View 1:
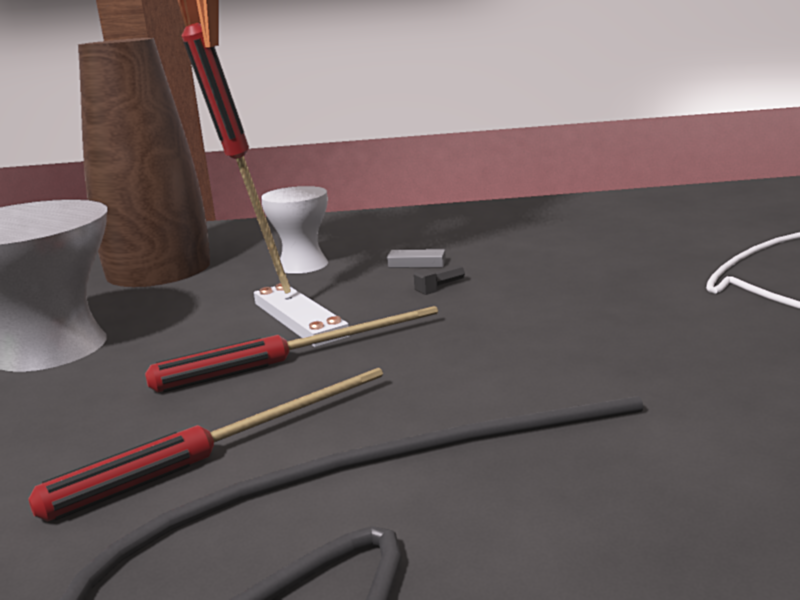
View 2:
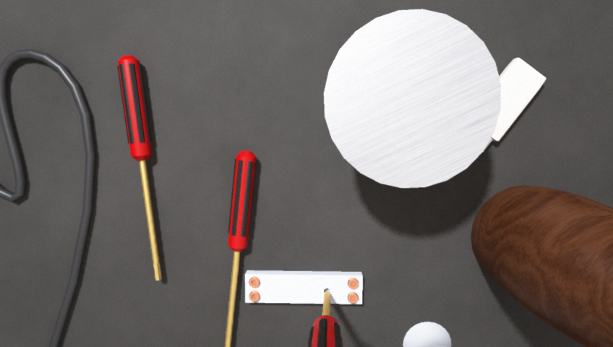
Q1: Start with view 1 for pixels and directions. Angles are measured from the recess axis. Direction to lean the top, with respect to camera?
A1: Away from the camera.
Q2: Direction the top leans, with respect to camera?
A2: Toward the camera.
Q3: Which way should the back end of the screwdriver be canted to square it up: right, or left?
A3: It should be canted right.
